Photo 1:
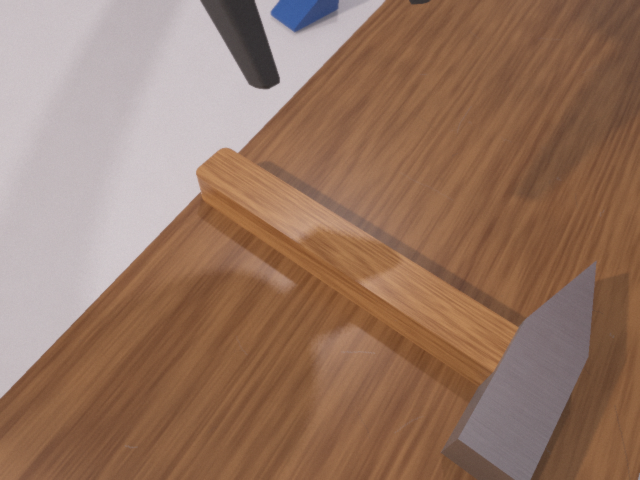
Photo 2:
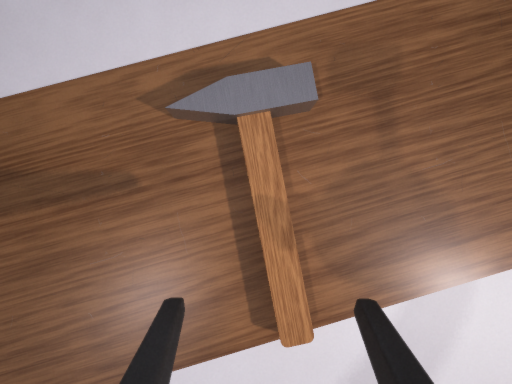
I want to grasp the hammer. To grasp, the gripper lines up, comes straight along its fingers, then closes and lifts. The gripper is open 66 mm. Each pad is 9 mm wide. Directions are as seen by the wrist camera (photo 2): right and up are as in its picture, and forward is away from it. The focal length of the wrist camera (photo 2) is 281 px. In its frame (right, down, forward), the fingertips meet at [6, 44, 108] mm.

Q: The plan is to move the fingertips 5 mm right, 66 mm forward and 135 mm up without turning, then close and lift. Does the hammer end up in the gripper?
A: No.

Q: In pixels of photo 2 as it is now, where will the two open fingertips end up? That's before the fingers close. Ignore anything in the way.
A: [219, 43] and [325, 47]
